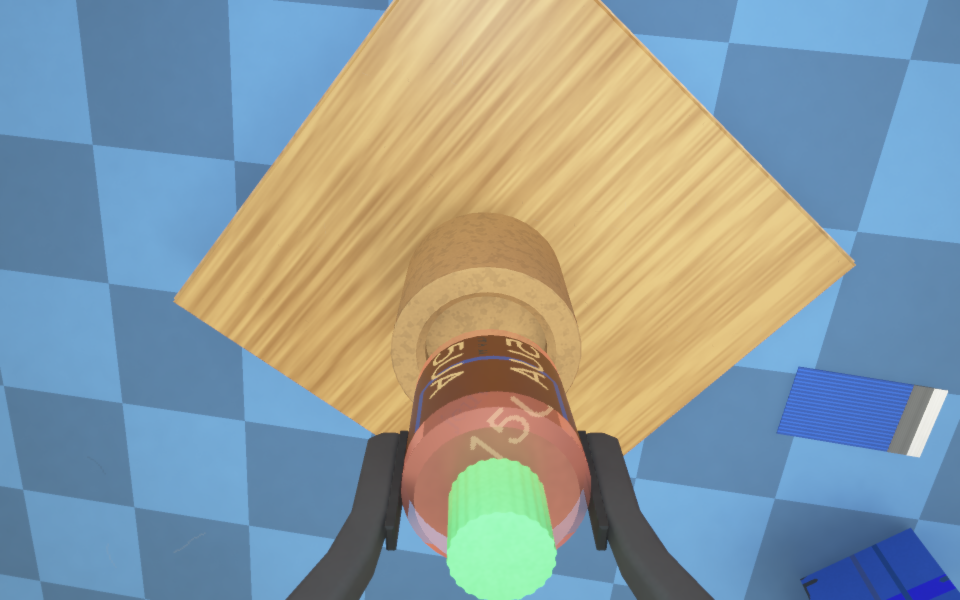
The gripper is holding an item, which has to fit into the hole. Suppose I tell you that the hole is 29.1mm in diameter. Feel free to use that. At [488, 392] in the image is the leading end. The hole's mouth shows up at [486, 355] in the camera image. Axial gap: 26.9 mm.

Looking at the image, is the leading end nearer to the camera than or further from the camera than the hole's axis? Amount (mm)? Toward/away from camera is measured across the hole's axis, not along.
nearer, 8 mm
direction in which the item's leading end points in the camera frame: [-0.02, -0.32, 0.95]
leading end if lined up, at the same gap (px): [488, 425]
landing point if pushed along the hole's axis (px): [486, 326]
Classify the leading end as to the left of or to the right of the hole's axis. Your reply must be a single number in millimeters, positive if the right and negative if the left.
0
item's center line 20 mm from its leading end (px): [492, 448]
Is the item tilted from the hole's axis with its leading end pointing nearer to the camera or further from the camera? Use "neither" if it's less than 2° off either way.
further
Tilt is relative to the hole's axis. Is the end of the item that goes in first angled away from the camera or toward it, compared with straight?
away
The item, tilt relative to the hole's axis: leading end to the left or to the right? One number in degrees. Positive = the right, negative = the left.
-1
